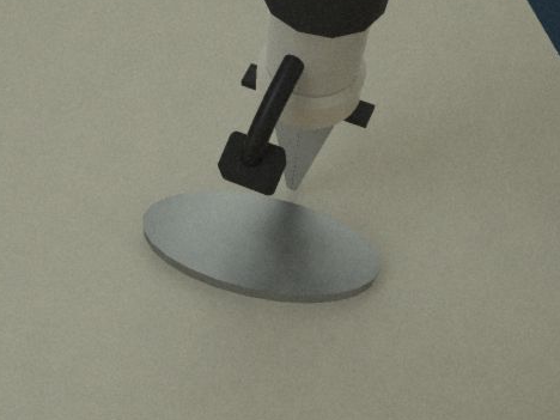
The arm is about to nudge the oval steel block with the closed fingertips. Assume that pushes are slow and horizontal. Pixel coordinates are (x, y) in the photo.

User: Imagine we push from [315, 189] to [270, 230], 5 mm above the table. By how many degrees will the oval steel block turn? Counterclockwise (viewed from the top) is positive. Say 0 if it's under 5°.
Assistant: 0
